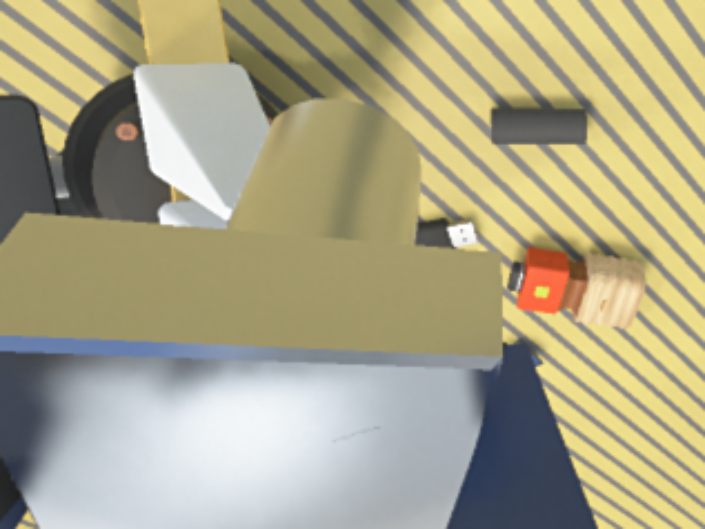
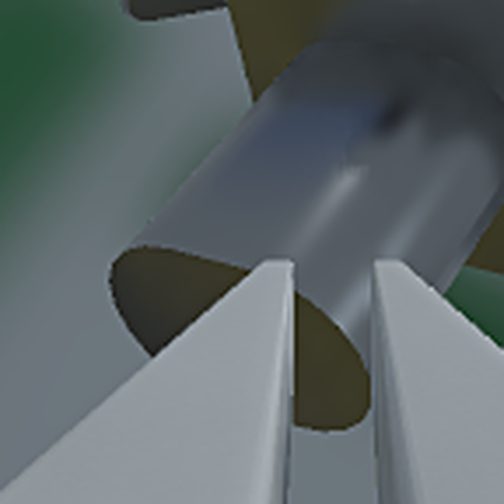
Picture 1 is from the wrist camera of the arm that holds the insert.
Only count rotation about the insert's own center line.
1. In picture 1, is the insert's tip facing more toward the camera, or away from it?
away
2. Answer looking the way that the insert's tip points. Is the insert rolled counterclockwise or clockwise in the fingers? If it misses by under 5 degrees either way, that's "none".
clockwise
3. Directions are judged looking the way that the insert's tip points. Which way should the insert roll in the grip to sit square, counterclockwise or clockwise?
counterclockwise
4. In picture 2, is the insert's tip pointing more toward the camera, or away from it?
toward
